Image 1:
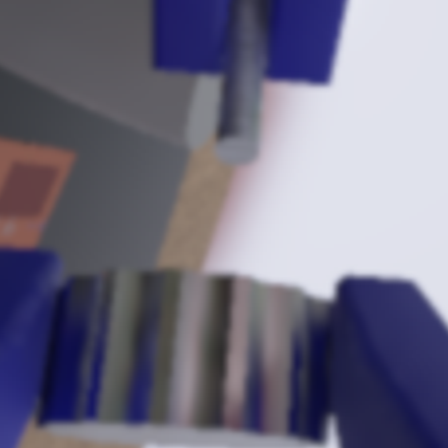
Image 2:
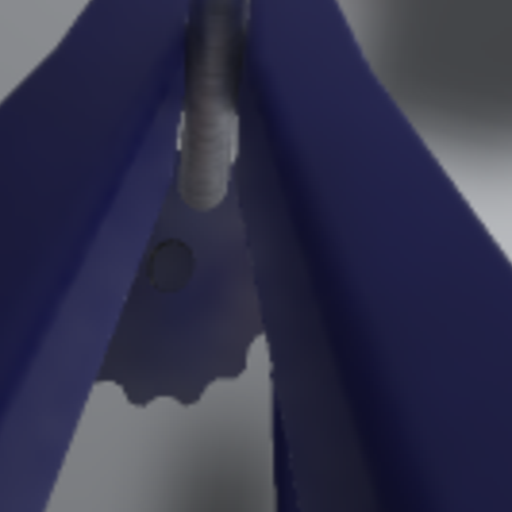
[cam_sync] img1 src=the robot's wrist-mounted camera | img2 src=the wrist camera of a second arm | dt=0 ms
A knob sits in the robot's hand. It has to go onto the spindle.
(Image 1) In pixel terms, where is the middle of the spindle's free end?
(237, 151)

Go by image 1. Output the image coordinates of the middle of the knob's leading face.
(196, 300)

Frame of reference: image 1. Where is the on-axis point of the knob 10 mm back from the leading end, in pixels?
(187, 398)

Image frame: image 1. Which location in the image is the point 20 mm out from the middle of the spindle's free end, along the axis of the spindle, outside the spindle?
(227, 292)

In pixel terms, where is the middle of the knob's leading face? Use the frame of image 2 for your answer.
(170, 266)

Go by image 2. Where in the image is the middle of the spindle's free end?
(203, 184)

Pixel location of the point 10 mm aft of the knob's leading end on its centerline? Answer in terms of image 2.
(172, 267)

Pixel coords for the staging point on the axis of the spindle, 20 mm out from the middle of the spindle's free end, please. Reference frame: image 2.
(196, 256)

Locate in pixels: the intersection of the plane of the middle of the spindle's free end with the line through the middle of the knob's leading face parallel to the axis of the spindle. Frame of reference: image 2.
(174, 188)

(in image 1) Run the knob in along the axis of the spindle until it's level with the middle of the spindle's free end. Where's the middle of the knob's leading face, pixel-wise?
(211, 145)

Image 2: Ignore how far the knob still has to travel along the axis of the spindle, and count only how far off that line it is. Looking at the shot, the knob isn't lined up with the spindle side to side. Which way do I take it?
Right

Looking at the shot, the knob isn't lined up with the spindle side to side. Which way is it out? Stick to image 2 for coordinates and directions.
Left

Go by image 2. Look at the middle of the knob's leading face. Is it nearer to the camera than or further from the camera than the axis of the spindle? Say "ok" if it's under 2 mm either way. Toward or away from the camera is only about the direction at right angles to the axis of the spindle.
ok

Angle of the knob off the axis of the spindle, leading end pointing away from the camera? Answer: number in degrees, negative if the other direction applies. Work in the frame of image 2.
-20

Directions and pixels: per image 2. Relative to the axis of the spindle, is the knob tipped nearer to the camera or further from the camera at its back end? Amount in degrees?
Further, 20°

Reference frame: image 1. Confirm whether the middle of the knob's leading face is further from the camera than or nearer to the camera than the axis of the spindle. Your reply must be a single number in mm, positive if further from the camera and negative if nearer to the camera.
-0.7

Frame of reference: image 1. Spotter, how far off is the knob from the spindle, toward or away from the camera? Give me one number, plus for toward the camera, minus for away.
+0.7 mm
